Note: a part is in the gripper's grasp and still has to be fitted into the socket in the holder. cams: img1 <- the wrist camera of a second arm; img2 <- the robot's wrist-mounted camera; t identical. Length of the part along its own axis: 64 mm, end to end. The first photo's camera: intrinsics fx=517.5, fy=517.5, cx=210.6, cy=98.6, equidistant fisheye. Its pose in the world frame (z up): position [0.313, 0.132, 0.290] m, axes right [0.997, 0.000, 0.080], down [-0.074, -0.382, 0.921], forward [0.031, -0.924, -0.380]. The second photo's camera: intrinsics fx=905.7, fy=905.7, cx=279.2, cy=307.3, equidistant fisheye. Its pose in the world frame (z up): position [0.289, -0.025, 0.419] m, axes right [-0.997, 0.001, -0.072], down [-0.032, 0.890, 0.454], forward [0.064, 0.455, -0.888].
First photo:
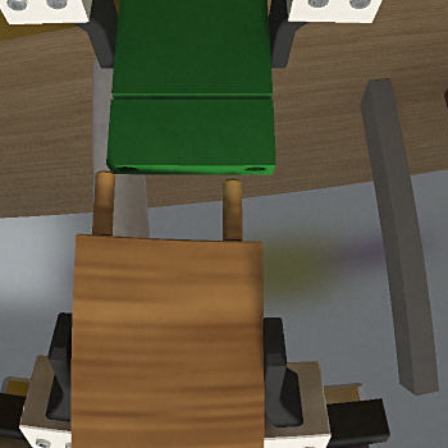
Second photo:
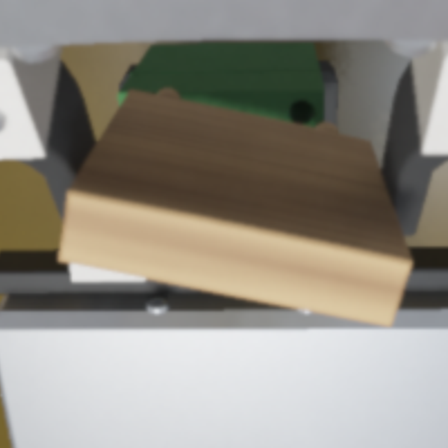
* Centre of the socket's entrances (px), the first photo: (191, 170)
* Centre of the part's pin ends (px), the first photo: (169, 176)
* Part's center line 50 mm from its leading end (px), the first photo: (167, 398)
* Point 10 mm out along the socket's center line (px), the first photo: (190, 213)
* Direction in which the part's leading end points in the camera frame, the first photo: [0.00, -0.92, 0.39]
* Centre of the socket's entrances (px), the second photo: (221, 113)
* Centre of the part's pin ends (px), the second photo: (247, 115)
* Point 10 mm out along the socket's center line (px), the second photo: (218, 128)
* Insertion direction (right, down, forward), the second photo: [-0.01, -0.46, 0.89]
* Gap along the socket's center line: 1.5 mm
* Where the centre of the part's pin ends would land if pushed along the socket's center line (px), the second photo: (247, 113)
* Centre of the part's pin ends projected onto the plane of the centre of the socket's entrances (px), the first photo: (170, 170)
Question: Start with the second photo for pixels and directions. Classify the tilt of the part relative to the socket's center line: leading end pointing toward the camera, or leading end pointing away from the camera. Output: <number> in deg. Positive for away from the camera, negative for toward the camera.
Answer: 0.0
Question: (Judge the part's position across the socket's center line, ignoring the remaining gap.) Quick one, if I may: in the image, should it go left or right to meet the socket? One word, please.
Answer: left
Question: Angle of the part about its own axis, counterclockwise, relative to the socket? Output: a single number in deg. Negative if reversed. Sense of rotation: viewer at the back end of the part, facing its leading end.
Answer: -13.0
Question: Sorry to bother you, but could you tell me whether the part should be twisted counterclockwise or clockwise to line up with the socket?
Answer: Counterclockwise
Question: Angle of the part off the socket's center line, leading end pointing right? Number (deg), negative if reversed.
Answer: 0.0
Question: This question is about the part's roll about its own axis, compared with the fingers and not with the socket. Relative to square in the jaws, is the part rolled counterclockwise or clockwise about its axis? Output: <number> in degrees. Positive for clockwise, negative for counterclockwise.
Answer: +13.0
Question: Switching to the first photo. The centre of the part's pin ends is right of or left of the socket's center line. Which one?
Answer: Left
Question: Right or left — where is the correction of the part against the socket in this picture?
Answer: Right
